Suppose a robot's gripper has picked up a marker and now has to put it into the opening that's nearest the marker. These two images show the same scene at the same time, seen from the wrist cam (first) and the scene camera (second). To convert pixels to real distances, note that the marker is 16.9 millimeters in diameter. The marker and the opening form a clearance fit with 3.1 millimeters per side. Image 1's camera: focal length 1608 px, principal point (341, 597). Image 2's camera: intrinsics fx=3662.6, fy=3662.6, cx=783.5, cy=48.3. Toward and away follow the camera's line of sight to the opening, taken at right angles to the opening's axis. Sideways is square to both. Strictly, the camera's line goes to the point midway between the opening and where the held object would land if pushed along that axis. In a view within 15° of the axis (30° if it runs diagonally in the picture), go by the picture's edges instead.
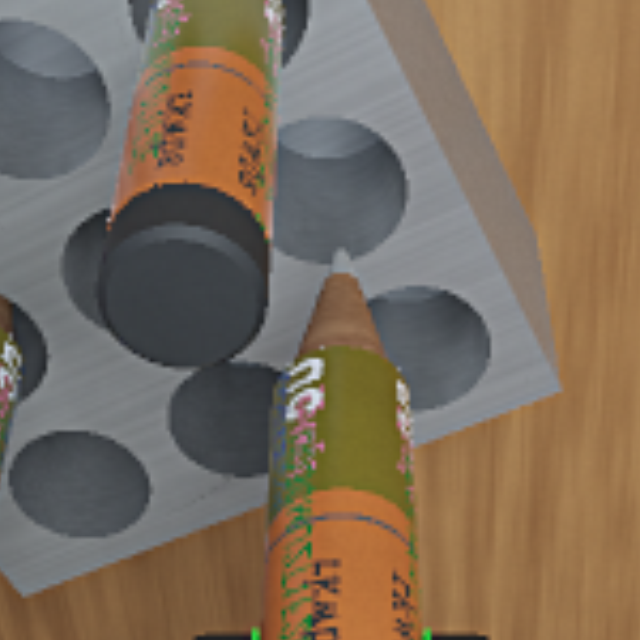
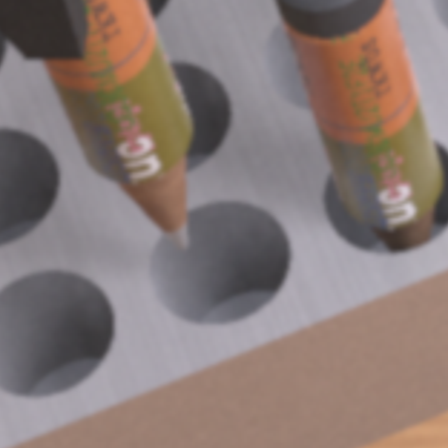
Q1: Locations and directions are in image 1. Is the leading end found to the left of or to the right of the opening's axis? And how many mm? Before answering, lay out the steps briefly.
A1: Leading end at (341, 254), opening at (325, 192)
Gap along the axis ≈ 9.5 mm
Pushed straight in, it lands at (341, 217)
Its miss has a component of 16.4 px right
Scale that way ≈ 7.11 px/mm
Offset = 16.4 / 7.11 = 2.3 mm
Answer: Right, 2.3 mm

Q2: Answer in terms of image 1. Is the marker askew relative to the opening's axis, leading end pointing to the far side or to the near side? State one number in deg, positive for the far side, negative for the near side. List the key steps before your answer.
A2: Leading end at (341, 254)
50 mm back along its center line: (341, 491)
If it were straight, that would be at (341, 491)
The difference has a component of 0.0 px to the near side
At about 6.63 px/mm, that's 0.0 / 6.63 = 0.0 mm
Its rear end leans asin(0.0 / 50) = 0° that way
Answer: 0

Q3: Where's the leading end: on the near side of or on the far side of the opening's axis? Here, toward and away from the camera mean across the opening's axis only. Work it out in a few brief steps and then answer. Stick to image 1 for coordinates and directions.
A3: Image 1: leading end at (341, 254), opening at (325, 192)
Image 2: leading end at (182, 244), opening at (220, 262)
Let g be the gap along the axis, d the offset away from image 1's camera, and s the offset to the right in image 1
s ≈ 2.3 mm
In image 1 it looks 8.2 mm out along the axis: 0.5 g + 0.86 d - 0.01 s = 8.2
In image 2 it looks -4.5 mm across the axis (right is positive): -0.89 d - 0.45 s = -4.5
Solving: g = 9.7 mm, d = 3.9 mm
Answer: Far side
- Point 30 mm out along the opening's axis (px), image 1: (323, 315)
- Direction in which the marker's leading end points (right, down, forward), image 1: [0.00, -0.70, 0.72]
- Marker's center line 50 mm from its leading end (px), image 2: (112, 76)
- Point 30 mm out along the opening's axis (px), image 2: (182, 166)
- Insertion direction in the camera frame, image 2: [0.07, 0.54, 0.84]
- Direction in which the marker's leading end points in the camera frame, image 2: [0.07, 0.54, 0.84]
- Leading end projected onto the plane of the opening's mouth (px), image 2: (194, 274)
